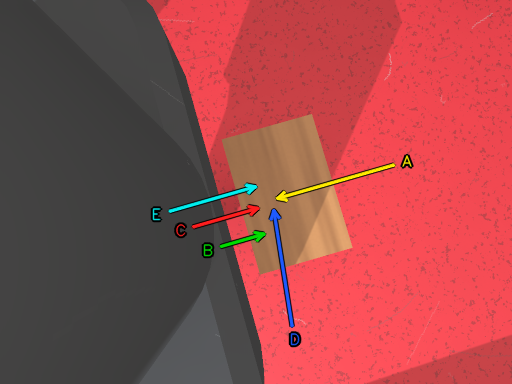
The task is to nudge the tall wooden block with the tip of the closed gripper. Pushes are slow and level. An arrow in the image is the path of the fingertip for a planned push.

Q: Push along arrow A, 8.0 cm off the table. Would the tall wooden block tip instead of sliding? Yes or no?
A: Yes
